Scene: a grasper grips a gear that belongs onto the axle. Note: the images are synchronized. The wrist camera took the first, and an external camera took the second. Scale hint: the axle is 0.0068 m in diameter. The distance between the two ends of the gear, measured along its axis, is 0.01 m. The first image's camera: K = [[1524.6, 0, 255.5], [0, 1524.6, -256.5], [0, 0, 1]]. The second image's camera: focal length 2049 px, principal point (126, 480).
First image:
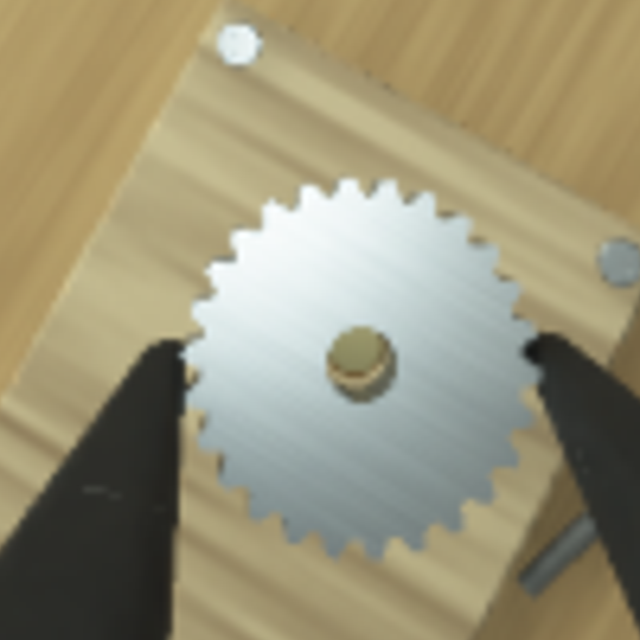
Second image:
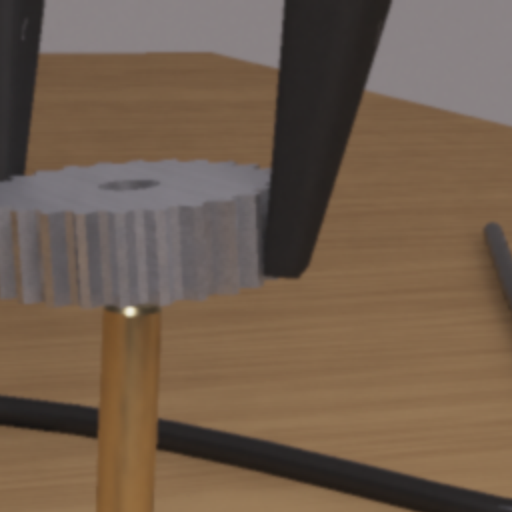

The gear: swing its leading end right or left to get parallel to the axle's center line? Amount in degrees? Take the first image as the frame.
right, 4°
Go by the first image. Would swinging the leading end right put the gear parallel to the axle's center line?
yes
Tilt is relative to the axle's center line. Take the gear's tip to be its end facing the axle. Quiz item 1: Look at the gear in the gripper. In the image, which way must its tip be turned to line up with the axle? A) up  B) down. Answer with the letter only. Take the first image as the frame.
A
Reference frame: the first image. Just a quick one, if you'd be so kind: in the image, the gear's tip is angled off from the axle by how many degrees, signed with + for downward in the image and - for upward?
+3°
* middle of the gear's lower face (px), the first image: (354, 351)
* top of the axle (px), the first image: (354, 344)
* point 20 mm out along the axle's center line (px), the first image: (354, 384)
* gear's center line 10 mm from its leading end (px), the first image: (361, 364)
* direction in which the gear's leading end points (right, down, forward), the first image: [-0.01, 0.26, 0.97]
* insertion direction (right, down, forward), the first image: [0.06, 0.20, 0.98]
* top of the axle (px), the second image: (132, 303)
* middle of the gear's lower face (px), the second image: (134, 273)
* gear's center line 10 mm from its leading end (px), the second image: (129, 185)
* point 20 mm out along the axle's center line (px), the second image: (139, 126)
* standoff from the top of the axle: 3.4 mm
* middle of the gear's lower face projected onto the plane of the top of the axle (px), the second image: (133, 303)
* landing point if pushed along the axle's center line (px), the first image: (354, 344)
